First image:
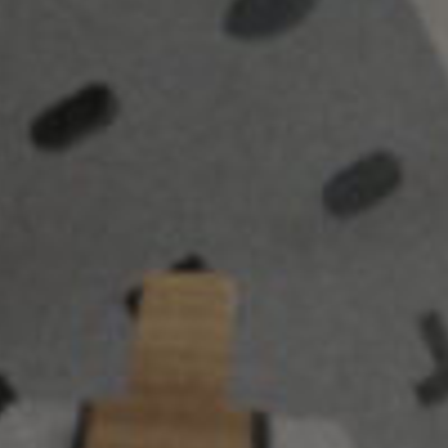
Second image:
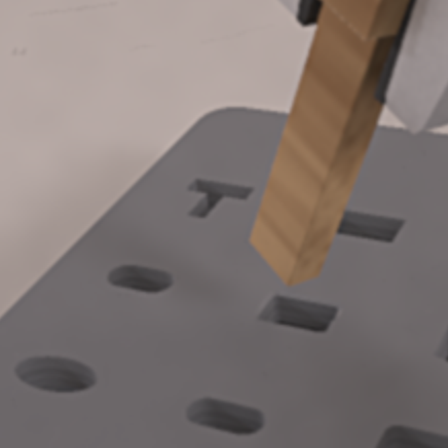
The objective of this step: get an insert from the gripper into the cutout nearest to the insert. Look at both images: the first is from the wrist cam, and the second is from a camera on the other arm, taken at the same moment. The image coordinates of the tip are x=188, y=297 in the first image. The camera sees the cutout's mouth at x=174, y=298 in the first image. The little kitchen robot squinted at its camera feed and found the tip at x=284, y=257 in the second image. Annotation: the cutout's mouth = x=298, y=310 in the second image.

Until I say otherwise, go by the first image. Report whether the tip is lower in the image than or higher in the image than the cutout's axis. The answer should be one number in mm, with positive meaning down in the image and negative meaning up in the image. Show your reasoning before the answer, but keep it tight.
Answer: Tip at x=188, y=297, cutout at x=174, y=298
Gap along the axis ≈ 10.1 mm
Pushed straight in, it lands at x=160, y=274
Its miss has a component of 26.0 px up in the image
Scale that way ≈ 9.46 px/mm
Offset = 26.0 / 9.46 = 2.7 mm
Answer: -2.7
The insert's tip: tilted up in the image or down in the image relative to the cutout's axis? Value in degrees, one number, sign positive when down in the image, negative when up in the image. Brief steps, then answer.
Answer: Tip at x=188, y=297
30 mm back along its center line: x=173, y=435
If it were straight, that would be at x=292, y=383
The difference has a component of 44.9 px down in the image
At about 11.72 px/mm, that's 44.9 / 11.72 = 3.8 mm
Its rear end leans asin(3.8 / 30) = 7° that way, so its tip points up in the image
Answer: -7
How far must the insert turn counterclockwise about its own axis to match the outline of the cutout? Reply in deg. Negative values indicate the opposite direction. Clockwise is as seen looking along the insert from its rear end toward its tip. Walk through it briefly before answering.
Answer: Across its tip, its midline runs from x=144, y=294 to x=232, y=299
Matched to the cutout, that would run from x=149, y=315 to x=227, y=278
So it's rolled about 30° clockwise
Answer: 30
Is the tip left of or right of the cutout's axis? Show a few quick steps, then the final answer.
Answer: Tip at x=188, y=297, cutout at x=174, y=298
Gap along the axis ≈ 10.1 mm
Pushed straight in, it lands at x=160, y=274
Its miss has a component of 13.3 px left
Scale that way ≈ 9.43 px/mm
Offset = 13.3 / 9.43 = 1.4 mm
Answer: Left
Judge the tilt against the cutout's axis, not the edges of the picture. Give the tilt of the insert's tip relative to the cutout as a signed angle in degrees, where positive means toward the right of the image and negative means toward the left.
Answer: +19°
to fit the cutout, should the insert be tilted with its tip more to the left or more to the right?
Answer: left
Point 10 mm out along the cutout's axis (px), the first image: x=202, y=322
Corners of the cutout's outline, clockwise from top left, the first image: x=121, y=299, x=200, y=251, x=226, y=298, x=148, y=346
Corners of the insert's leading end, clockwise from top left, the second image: x=248, y=239, x=280, y=229, x=320, y=275, x=288, y=286
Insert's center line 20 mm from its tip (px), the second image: x=329, y=127
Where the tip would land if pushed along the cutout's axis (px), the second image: x=289, y=324
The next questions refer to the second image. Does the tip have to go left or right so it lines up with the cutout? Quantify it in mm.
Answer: 1.3 mm right
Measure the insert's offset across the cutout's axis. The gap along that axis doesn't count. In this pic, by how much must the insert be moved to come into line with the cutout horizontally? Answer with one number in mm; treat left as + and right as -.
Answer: -1.3 mm
